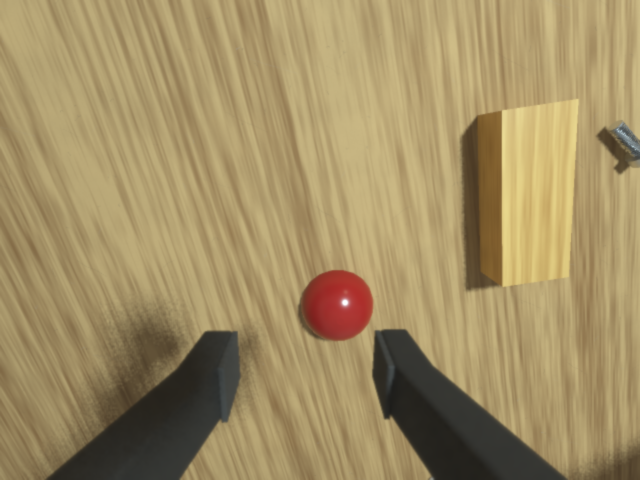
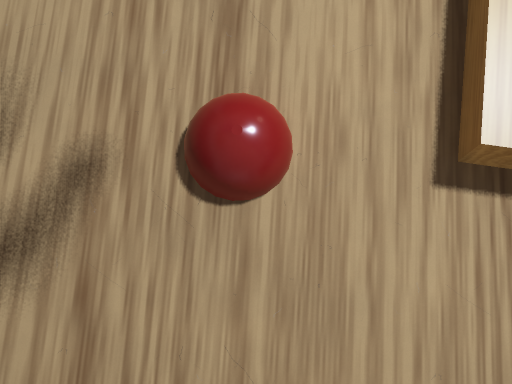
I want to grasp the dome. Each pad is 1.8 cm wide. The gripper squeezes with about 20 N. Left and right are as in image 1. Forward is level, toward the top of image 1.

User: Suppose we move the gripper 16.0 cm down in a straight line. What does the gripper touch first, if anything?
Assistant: Nothing
